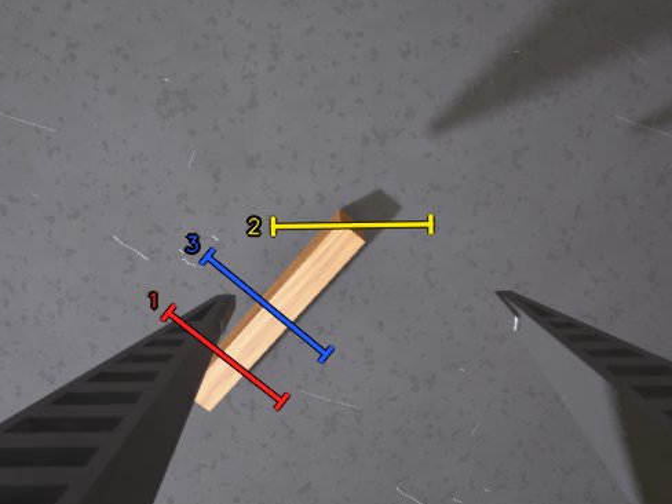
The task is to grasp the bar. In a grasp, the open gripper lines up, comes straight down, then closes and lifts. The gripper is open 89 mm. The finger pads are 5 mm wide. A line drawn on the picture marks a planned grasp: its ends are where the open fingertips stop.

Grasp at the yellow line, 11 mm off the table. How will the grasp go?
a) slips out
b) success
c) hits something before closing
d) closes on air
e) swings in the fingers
a
